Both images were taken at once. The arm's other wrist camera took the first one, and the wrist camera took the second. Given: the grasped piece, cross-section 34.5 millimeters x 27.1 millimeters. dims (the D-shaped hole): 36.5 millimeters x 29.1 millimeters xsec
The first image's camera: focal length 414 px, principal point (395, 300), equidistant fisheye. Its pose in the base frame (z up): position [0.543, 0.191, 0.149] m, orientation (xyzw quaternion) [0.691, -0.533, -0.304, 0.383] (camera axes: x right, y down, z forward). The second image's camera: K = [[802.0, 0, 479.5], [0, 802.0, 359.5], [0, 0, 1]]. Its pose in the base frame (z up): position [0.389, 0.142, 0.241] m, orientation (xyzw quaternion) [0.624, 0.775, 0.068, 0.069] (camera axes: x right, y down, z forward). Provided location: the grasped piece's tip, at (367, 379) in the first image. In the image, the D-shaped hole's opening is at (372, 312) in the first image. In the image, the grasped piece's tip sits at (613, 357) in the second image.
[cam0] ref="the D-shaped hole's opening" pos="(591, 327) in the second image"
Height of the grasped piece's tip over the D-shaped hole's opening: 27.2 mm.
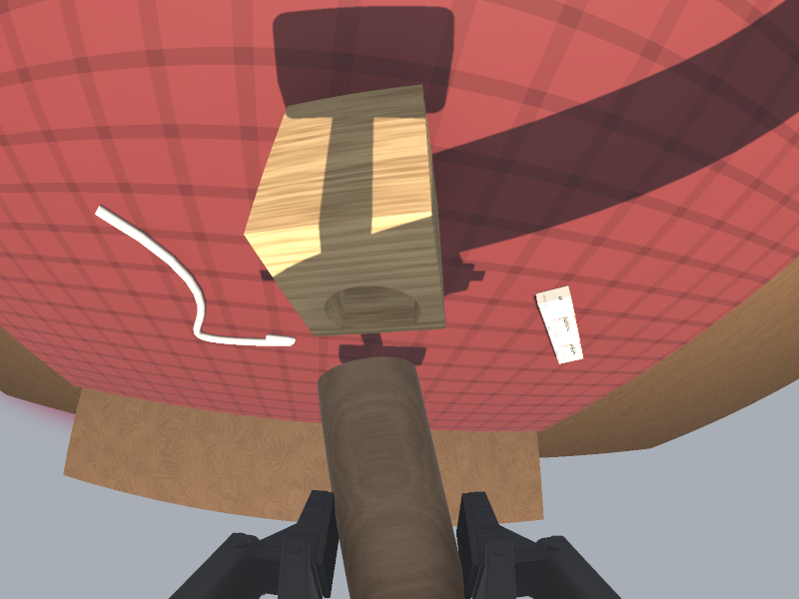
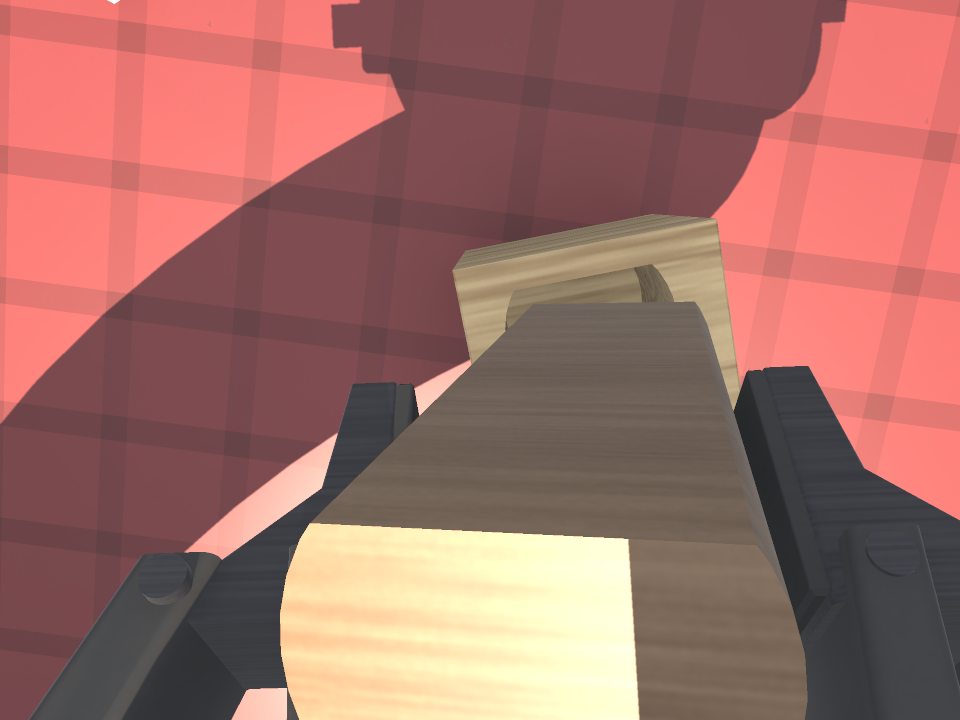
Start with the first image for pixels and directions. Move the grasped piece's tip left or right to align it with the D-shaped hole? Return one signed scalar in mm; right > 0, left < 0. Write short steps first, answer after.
Tip at (367, 379), D-shaped hole at (372, 312)
Gap along the axis ≈ 27.2 mm
Pushed straight in, it lands at (370, 310)
Its miss has a component of 2.4 px left
Scale that way ≈ 2.66 px/mm
Offset = 2.4 / 2.66 = 0.9 mm
=> 0.9

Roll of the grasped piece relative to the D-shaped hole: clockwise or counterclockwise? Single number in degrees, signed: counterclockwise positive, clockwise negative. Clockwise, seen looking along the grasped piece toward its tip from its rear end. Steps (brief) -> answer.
Across its tip, its midline runs from (318, 387) to (416, 370)
Matched to the D-shaped hole, that would run from (320, 389) to (415, 367)
So it's rolled about 9° clockwise
=> -9

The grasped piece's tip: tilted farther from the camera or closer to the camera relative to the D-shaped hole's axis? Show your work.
If it were straight, the grasped piece would be seen about 70° from end-on
It's seen about 68° from end-on
Its rear end leans 70 - 68 = 2° closer to the camera, so its tip points farther from the camera
=> Farther

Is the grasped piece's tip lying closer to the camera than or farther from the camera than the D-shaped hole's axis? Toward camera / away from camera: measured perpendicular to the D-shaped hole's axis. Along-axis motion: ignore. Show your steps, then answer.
Tip at (367, 379), D-shaped hole at (372, 312)
Gap along the axis ≈ 27.2 mm
Pushed straight in, it lands at (370, 310)
Its miss has a component of 1.5 px closer to the camera
Scale that way ≈ 1.32 px/mm
Offset = 1.5 / 1.32 = 1.1 mm
=> Closer

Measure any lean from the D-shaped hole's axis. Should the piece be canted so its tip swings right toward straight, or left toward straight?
Right

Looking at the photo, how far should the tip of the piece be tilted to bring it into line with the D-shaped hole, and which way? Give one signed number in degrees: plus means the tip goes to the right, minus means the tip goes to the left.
11°

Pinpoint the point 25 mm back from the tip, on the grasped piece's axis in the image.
(379, 449)

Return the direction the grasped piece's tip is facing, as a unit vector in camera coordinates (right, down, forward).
[-0.19, -0.83, 0.53]

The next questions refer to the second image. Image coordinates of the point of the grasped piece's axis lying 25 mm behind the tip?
(603, 392)

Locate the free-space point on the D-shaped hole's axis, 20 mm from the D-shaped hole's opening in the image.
(603, 343)

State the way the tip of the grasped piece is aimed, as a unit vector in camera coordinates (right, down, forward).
[0.22, -0.22, 0.95]

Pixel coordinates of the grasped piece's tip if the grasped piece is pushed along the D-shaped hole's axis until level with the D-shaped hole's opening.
(594, 333)
